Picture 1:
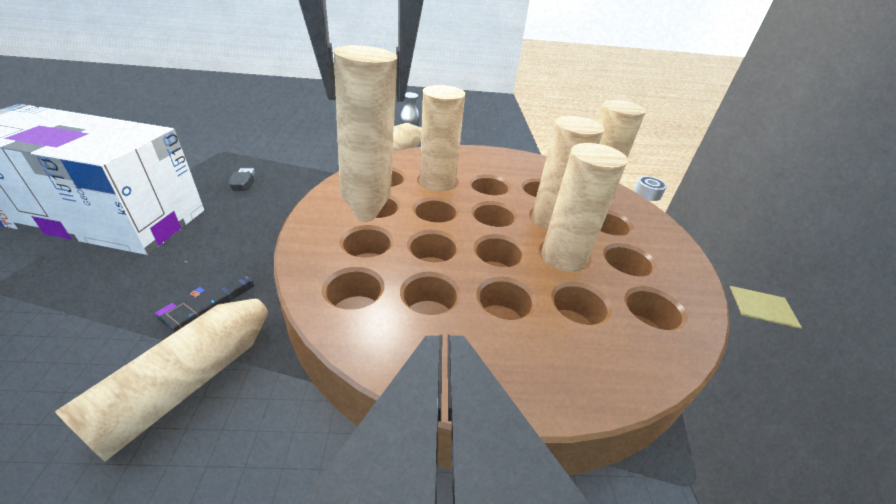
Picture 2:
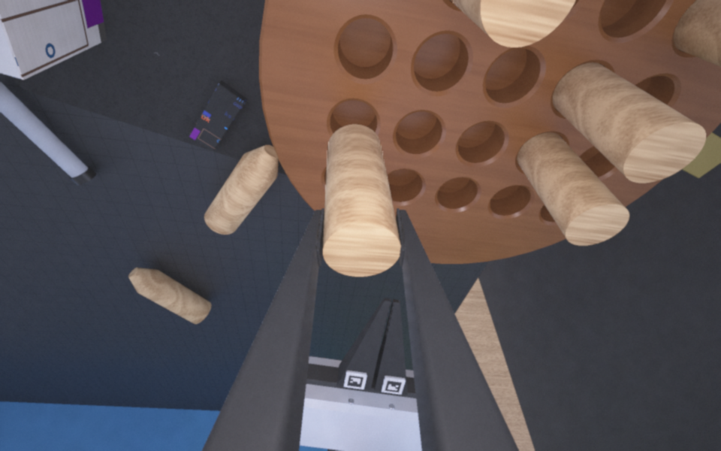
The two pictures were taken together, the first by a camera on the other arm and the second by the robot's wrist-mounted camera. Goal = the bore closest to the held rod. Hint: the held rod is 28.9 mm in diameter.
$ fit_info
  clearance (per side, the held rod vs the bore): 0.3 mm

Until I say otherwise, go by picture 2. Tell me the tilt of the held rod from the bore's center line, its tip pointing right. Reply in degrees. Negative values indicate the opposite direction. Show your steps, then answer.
Tip at [353, 134]
50 mm back along its center line: [357, 186]
If it were straight, that would be at [351, 186]
The difference has a component of 5.6 px right
At about 2.17 px/mm, that's 5.6 / 2.17 = 2.6 mm
Its rear end leans asin(2.6 / 50) = 3° that way, so its tip points left
=> -3
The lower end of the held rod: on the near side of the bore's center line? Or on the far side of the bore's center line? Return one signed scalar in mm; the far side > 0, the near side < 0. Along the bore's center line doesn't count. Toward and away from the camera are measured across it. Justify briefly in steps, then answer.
Picture 2: tip at [353, 134], bore at [353, 125]
Picture 1: tip at [365, 216], bore at [366, 240]
Let g be the gap along the axis, d the offset away from picture 2's camera, and s the offset to the right in picture 2
s ≈ 0.0 mm
In picture 2 it looks 4.8 mm out along the axis: 0.45 g + 0.9 d = 4.8
In picture 1 it looks 14.6 mm out along the axis: 0.8 g - 0.6 d - 0.05 s = 14.6
Solving: g = 16.2 mm, d = -2.8 mm
=> -2.8
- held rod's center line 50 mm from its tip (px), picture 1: [365, 137]
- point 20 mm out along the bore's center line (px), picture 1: [365, 213]
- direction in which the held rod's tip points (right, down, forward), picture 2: [-0.05, -0.69, 0.72]
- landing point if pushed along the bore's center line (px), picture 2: [353, 121]
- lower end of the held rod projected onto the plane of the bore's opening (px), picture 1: [367, 237]
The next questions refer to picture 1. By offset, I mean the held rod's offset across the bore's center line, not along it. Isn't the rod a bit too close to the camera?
No
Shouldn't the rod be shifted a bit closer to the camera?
Yes
